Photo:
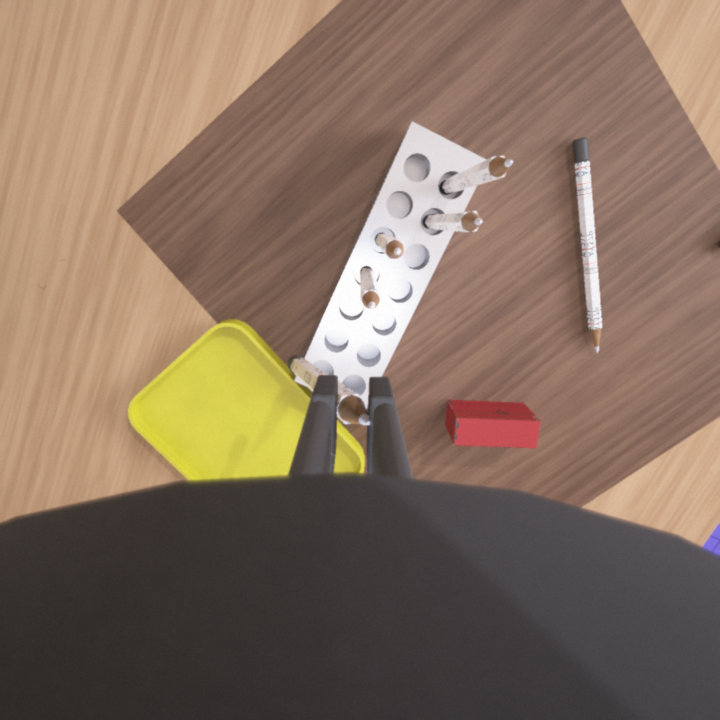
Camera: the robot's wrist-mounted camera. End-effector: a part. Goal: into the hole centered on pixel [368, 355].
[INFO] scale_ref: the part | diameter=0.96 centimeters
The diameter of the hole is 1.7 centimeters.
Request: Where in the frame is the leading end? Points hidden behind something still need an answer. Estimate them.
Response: (295, 363)

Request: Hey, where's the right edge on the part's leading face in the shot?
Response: (302, 363)

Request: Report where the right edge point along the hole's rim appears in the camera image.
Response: (381, 355)

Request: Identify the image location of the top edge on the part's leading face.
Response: (295, 356)

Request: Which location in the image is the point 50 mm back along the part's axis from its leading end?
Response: (309, 375)

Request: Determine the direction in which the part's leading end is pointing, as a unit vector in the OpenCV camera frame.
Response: [-0.25, -0.09, 0.96]

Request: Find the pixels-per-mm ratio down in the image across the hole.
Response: 1.4

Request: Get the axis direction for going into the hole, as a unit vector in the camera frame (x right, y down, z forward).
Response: [0.00, -0.26, 0.96]

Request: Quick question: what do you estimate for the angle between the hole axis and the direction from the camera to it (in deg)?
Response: 15°

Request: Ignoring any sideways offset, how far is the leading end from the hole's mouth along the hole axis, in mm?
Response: Hard to tell when looking along the axis: probably 40 to 76 mm. A side view would settle it.

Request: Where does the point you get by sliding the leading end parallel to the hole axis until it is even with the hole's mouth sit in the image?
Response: (308, 335)

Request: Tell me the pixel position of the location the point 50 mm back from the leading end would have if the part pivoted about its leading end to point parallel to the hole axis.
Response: (282, 394)

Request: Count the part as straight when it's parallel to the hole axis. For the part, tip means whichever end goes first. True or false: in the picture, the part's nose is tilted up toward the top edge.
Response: False

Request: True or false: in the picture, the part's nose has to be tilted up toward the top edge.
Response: True

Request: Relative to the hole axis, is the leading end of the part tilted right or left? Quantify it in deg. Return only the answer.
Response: Left, 14°

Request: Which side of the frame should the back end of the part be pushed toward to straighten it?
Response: Left

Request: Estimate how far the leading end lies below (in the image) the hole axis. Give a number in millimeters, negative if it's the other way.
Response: -14

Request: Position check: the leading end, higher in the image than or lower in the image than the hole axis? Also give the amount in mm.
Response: Higher, 14 mm
